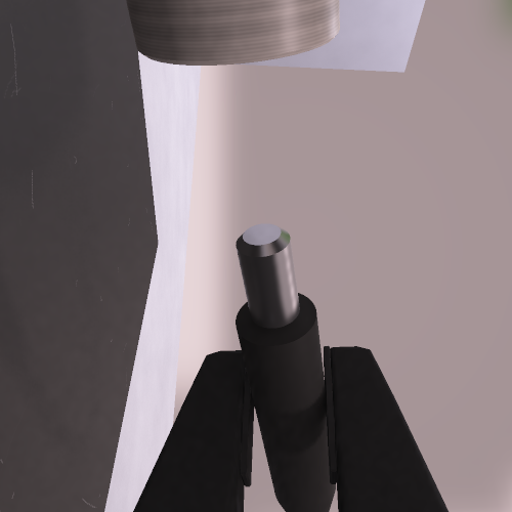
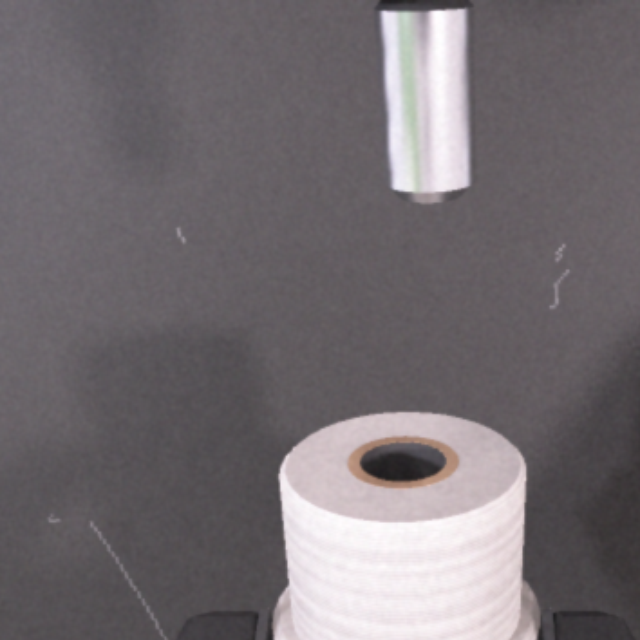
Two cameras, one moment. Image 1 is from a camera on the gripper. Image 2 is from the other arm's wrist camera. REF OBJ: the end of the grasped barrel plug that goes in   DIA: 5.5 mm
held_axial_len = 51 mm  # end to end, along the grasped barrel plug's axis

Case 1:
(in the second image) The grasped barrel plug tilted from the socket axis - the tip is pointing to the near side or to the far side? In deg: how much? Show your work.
If it were straight, the grasped barrel plug would be seen about 78° from end-on
It's seen about 76° from end-on
Its rear end leans 78 - 76 = 2° to the near side, so its tip points to the far side
Final answer: 2 deg to the far side

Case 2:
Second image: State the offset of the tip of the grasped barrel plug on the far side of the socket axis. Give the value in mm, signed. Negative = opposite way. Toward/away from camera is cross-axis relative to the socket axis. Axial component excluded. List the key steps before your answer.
The second image: tip at [430, 194], socket at [403, 461]
The first image: tip at [261, 234], socket at [239, 39]
Let g be the gap along the axis, d the offset away from the second image's camera, and s the offset to the right in the second image
s ≈ 2.0 mm
In the second image it looks 15.9 mm out along the axis: 0.88 g + 0.47 d - 0.01 s = 15.9
In the first image it looks -0.2 mm across the axis (right is positive): -1.0 d - 0.05 s = -0.2
Solving: g = 18.0 mm, d = 0.1 mm
Final answer: 0.1

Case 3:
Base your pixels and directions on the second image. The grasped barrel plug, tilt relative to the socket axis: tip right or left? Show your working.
Tip at [430, 194]
10 mm back along its center line: [424, 10]
If it were straight, that would be at [428, 10]
The difference has a component of 5.1 px left
At about 18.26 px/mm, that's 5.1 / 18.26 = 0.3 mm
Its rear end leans asin(0.3 / 10) = 2° that way, so its tip points right
Final answer: right

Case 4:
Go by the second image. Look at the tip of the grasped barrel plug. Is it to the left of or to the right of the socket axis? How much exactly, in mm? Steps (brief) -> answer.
Tip at [430, 194], socket at [403, 461]
Gap along the axis ≈ 17.9 mm
Pushed straight in, it lands at [432, 460]
Its miss has a component of 29.6 px right
Scale that way ≈ 14.64 px/mm
Offset = 29.6 / 14.64 = 2.0 mm
Final answer: 2.0 mm right
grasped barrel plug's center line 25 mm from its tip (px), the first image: [290, 398]
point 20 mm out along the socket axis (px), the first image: [264, 240]
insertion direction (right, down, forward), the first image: [-0.07, -0.83, -0.55]
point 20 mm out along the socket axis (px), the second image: [395, 159]
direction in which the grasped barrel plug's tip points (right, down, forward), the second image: [0.03, 0.87, 0.49]
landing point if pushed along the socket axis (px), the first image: [238, 45]

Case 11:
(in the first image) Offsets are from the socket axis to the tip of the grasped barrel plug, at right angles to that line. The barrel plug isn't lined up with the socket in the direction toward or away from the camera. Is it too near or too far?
Too near

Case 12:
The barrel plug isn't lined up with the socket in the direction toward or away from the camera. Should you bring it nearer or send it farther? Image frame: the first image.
Farther
